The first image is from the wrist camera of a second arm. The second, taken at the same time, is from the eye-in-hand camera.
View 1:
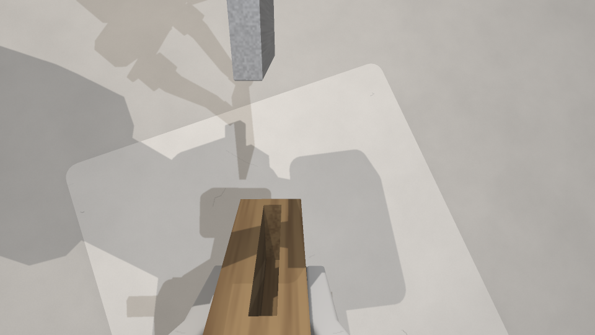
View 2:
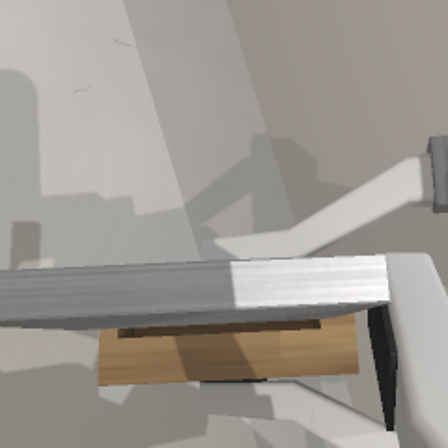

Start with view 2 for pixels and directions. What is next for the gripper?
It's lined up and straight, so guide it straight in.

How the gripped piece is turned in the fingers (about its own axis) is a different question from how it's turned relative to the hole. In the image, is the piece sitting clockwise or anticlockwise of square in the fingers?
anticlockwise

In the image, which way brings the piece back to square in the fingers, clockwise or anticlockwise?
clockwise
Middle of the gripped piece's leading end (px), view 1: (260, 64)
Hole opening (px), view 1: (268, 247)
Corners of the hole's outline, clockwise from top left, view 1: (263, 204), (281, 204), (277, 315), (248, 316)
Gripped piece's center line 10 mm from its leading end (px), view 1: (258, 15)
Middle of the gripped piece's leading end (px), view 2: (205, 309)
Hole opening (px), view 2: (219, 317)
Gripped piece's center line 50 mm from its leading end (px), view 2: (181, 297)
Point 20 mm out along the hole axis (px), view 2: (215, 314)
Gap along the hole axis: 54.6 mm
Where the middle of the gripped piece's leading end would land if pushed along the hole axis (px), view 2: (218, 317)
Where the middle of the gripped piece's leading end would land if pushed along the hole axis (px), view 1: (268, 246)

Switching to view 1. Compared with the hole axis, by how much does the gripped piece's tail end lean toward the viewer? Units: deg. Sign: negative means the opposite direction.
0
